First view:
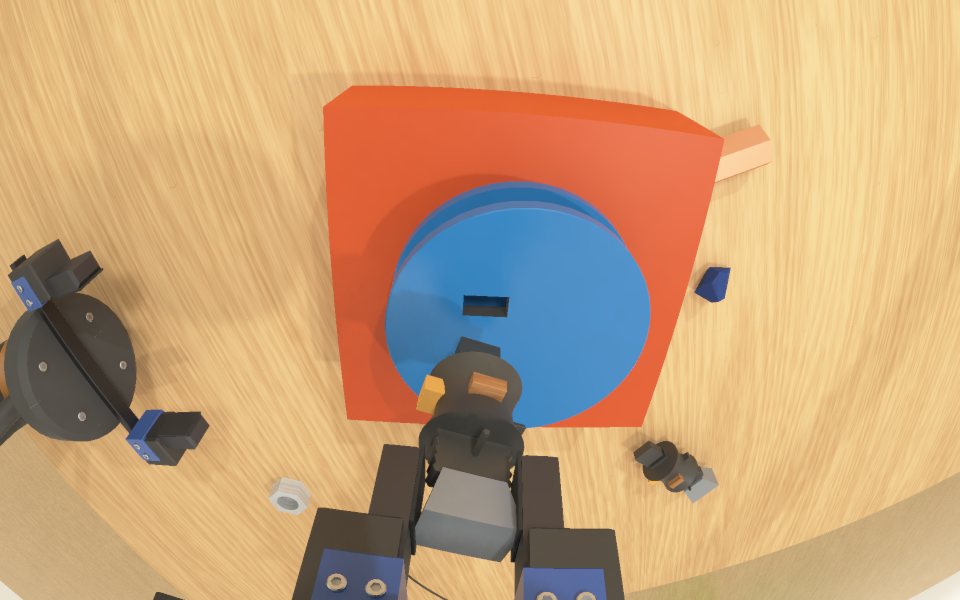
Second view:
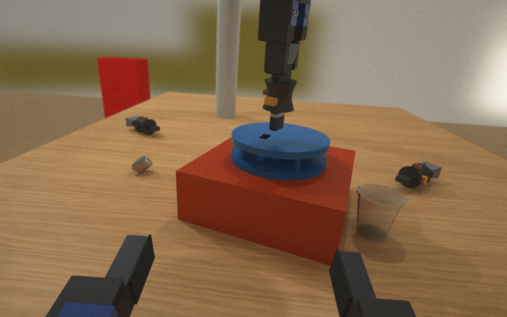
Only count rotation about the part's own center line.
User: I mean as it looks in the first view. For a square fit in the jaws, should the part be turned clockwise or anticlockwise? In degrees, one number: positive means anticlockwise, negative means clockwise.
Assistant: +15
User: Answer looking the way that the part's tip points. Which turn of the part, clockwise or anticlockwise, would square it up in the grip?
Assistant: Anticlockwise
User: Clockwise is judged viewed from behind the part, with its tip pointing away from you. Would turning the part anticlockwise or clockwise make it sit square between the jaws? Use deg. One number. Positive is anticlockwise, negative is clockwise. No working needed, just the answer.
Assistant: +15
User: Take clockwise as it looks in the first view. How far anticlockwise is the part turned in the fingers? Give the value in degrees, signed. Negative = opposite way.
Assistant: -15
